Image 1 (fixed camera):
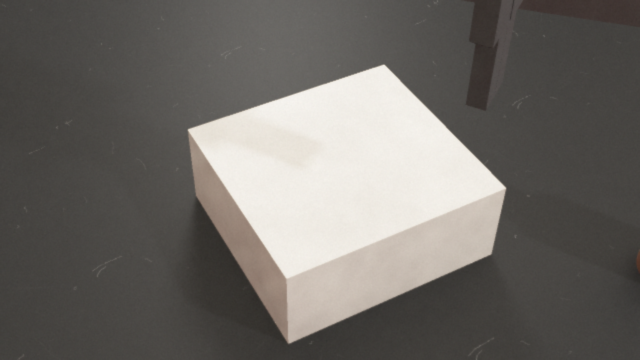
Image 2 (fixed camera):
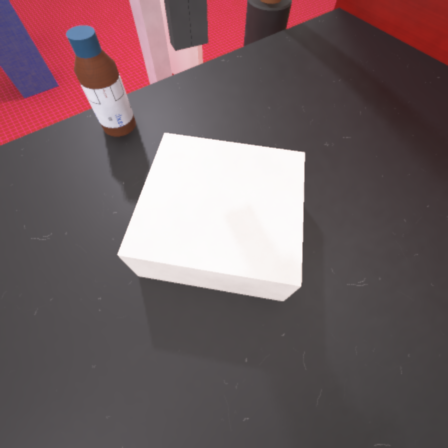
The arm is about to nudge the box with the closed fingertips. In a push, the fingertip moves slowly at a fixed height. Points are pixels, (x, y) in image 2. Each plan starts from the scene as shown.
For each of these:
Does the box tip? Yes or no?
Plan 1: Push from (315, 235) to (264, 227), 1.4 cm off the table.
No
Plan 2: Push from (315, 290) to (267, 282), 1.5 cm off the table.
No
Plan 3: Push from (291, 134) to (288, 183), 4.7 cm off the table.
No
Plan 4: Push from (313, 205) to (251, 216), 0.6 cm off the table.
No
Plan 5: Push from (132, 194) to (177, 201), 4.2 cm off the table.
No
